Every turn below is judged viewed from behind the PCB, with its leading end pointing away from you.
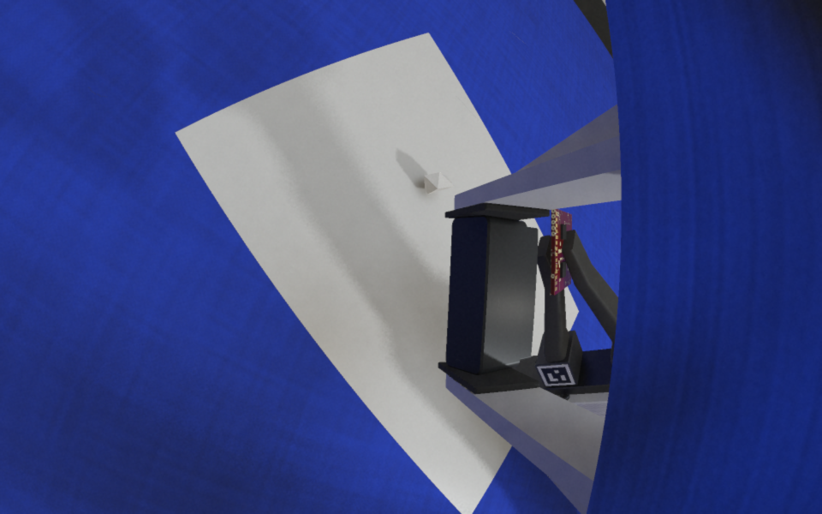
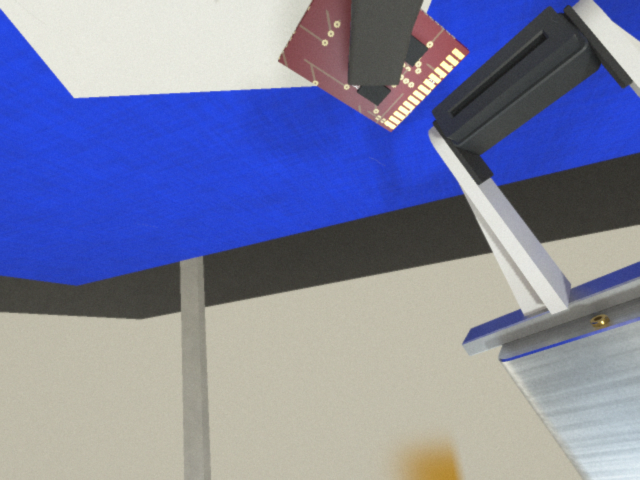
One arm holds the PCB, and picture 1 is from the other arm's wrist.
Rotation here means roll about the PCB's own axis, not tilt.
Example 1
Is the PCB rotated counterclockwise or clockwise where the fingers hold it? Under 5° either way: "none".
counterclockwise
